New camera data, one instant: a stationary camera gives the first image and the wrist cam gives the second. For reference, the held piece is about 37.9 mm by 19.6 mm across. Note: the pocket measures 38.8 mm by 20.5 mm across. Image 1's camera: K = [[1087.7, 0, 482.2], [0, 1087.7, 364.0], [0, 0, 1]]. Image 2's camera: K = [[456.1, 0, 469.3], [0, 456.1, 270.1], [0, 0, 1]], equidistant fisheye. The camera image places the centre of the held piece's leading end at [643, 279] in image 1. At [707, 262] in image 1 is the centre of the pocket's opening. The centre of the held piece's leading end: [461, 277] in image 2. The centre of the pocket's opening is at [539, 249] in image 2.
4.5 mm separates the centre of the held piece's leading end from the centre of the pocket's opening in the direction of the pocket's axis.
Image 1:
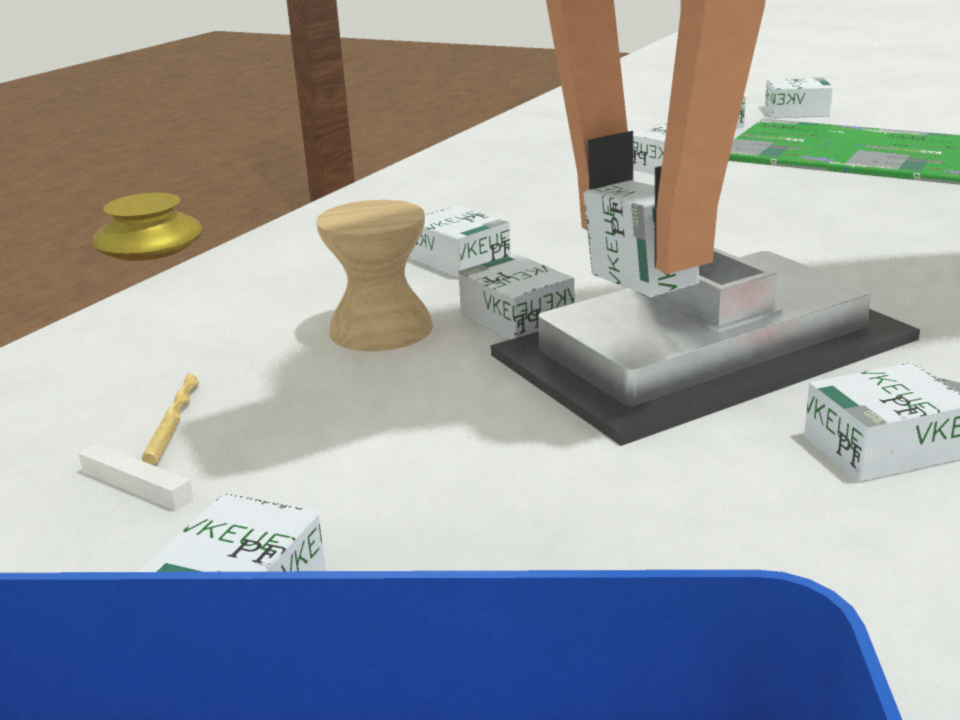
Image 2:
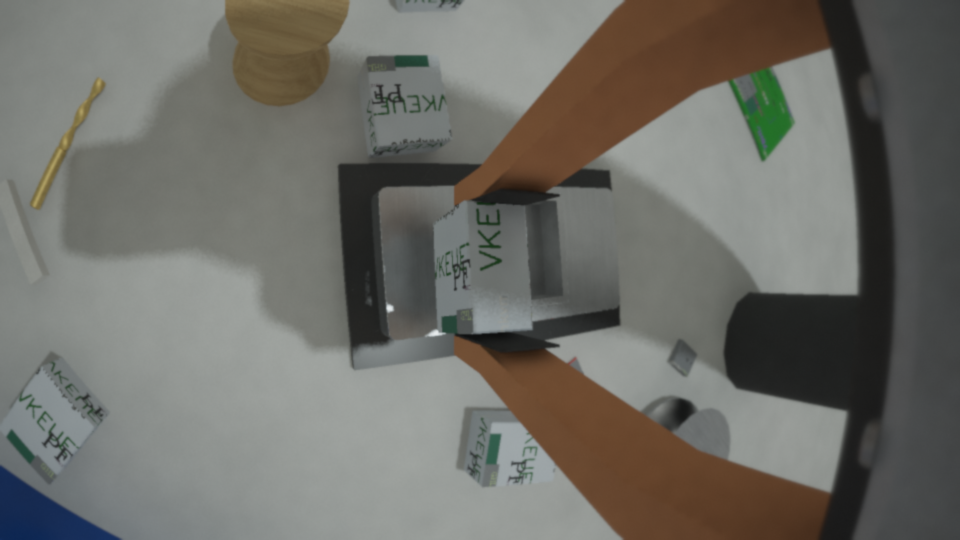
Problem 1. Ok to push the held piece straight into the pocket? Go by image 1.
Not yet. Tilt the held piece's tail end 6 degrees to the right and 5 degrees nearer to the camera, pivoting on its leading end. Twist it 4 degrees anticlockwise, as seen from its tail end. Move the held piece 22.2 mm to the right and 29.0 mm further from the camera. Then guide it straight in.
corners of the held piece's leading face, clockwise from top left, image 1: [594, 275], [637, 263], [697, 283], [650, 297]
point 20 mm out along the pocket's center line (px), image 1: [709, 211]
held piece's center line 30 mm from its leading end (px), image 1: [636, 194]
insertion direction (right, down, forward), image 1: [0.05, 0.90, 0.44]
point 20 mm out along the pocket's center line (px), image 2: [569, 246]
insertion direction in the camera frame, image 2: [-0.41, 0.00, 0.91]
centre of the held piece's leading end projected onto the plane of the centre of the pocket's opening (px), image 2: [456, 277]
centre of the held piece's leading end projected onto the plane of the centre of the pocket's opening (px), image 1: [643, 291]
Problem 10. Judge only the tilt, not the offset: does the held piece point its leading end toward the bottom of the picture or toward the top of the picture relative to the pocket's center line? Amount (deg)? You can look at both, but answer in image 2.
down, 7 degrees
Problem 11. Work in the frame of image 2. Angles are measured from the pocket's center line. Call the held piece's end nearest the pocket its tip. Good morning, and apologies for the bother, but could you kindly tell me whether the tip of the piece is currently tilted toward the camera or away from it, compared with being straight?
Away
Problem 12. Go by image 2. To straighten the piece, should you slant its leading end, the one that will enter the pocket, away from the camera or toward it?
toward
